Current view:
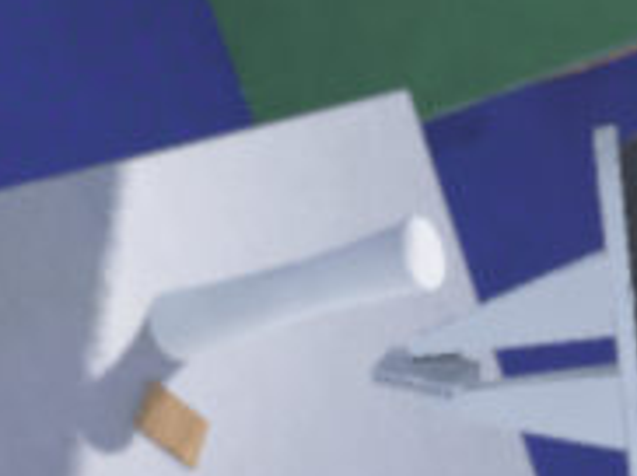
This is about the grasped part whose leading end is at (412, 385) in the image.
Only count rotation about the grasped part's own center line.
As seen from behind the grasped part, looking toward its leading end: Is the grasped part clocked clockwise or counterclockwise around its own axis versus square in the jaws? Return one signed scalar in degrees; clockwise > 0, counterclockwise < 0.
-14
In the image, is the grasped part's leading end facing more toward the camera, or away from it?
Toward
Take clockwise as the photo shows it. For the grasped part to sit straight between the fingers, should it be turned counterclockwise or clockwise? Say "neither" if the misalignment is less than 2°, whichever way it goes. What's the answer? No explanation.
Counterclockwise
